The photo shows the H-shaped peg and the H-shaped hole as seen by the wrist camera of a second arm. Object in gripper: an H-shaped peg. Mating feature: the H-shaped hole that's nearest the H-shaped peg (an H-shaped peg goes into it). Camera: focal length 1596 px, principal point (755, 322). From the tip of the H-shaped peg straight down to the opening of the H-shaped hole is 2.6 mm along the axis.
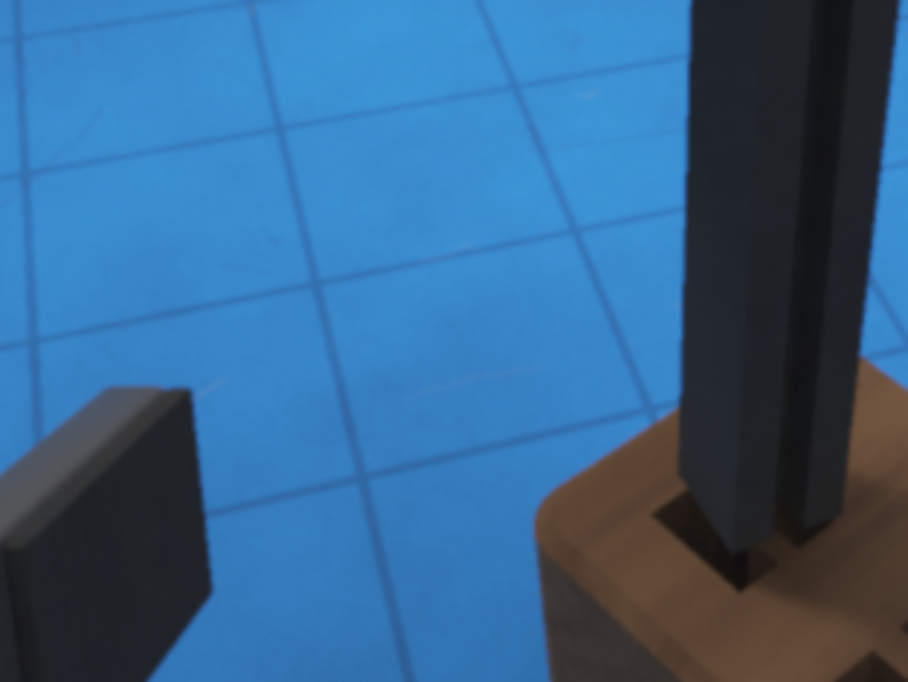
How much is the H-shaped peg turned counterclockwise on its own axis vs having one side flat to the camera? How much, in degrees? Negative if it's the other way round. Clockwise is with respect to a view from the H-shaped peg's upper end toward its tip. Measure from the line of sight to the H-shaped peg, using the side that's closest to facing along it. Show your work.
Across its tip, its midline runs from (703, 512) to (812, 477)
Square to the camera, that would run from (697, 490) to (819, 498)
So it's rolled about 30° counterclockwise
So: 30
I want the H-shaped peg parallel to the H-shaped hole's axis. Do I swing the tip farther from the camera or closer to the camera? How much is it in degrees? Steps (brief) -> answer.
If it were straight, the H-shaped peg would be seen about 40° from end-on
It's seen about 46° from end-on
Its upper end leans 46 - 40 = 6° farther from the camera, so its tip points closer to the camera
So: 6° farther
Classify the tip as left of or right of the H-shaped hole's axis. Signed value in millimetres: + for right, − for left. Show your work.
Tip at (758, 494), H-shaped hole at (742, 517)
Gap along the axis ≈ 2.6 mm
Pushed straight in, it lands at (758, 510)
Its miss has a component of 15.0 px right
Scale that way ≈ 9.32 px/mm
Offset = 15.0 / 9.32 = 1.6 mm
So: 1.6
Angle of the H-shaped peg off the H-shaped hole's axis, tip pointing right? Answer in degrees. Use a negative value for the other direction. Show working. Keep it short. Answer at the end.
Tip at (758, 494)
50 mm back along its center line: (787, 79)
If it were straight, that would be at (777, 114)
The difference has a component of 8.5 px right
At about 11.62 px/mm, that's 8.5 / 11.62 = 0.7 mm
Its upper end leans asin(0.7 / 50) = 1° that way, so its tip points left
So: -1
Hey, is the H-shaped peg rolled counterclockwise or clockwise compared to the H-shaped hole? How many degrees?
17° clockwise
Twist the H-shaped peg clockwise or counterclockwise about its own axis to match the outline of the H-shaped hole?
Counterclockwise
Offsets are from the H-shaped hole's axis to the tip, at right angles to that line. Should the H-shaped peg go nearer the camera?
Yes
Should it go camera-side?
Yes.
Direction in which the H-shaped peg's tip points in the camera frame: [-0.05, 0.79, 0.61]
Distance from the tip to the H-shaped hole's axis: 2.0 mm
